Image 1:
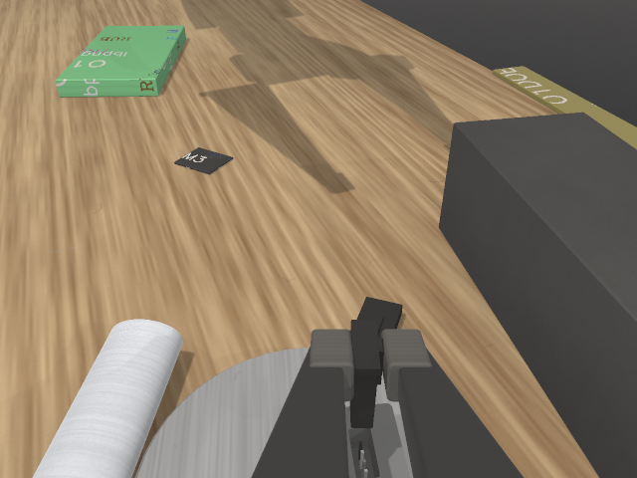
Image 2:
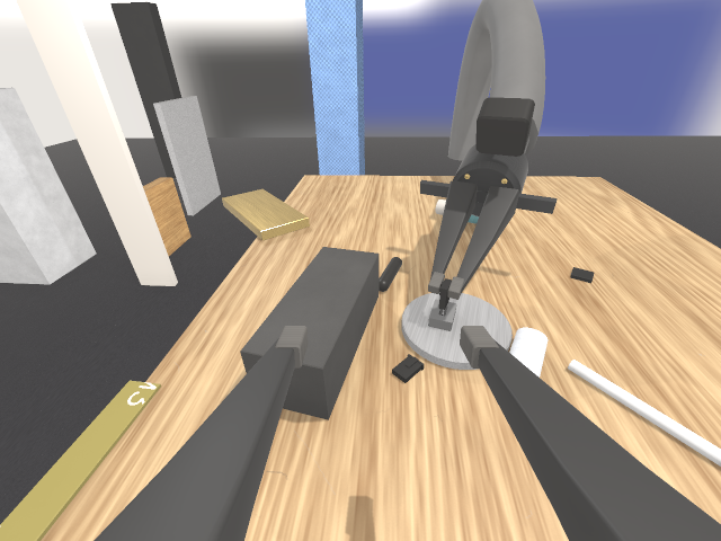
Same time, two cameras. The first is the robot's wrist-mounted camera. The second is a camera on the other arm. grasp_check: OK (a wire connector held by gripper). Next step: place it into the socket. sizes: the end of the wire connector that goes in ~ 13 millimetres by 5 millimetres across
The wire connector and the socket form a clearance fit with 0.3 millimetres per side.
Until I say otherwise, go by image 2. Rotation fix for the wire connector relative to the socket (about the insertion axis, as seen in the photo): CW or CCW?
CCW
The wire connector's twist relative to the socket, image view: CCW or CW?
CW
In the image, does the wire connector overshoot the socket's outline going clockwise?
Yes.
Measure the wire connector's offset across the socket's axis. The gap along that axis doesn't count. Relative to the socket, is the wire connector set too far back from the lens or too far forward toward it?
Too far forward toward the lens, 5.4 mm.
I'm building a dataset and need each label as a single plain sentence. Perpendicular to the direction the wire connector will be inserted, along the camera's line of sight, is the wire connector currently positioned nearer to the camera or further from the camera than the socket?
It is positioned nearer to the camera.
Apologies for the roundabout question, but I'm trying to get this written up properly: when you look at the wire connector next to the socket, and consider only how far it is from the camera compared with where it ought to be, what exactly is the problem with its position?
It's too close to the camera
